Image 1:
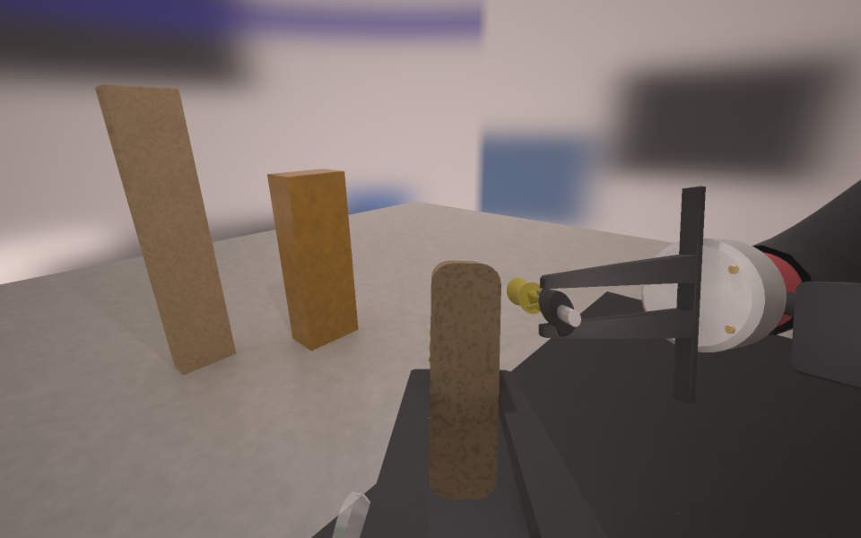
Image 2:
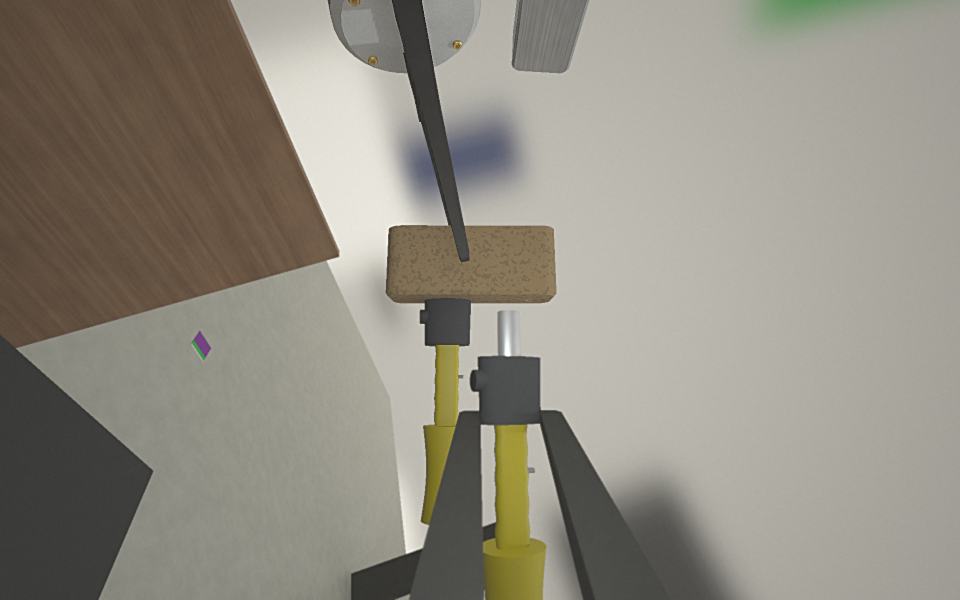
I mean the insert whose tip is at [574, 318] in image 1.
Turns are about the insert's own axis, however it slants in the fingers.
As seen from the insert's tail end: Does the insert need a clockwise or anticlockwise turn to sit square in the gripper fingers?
anticlockwise
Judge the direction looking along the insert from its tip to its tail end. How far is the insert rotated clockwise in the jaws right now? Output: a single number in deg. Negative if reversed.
-19
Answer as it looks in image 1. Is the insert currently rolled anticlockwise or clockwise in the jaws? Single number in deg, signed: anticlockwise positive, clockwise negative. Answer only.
19
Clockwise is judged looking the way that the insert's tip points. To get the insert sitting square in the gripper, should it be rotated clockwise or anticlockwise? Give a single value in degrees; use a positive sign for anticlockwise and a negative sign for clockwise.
19
